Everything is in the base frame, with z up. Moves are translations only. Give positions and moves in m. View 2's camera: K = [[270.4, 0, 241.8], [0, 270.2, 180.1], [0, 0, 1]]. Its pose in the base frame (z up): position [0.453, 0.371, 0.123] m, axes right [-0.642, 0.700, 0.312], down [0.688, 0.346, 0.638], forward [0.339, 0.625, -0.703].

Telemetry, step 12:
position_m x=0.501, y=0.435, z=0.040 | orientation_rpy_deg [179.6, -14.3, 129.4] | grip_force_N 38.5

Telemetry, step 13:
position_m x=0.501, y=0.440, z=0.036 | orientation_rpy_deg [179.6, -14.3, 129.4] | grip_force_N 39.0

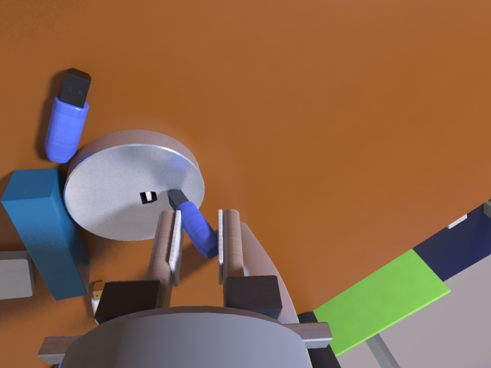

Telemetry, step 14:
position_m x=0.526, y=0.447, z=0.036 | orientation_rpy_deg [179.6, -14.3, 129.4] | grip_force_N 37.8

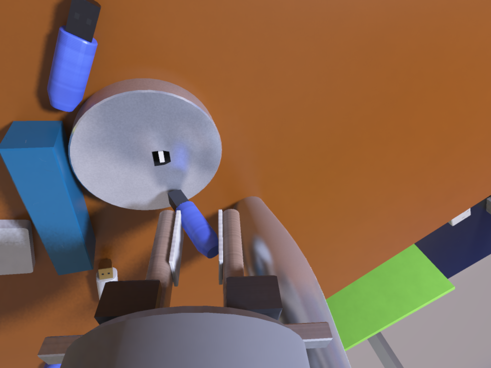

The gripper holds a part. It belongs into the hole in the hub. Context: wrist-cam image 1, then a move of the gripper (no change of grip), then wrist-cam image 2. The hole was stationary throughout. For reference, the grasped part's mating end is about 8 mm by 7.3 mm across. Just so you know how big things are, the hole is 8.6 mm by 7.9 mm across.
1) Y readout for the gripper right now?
0.447
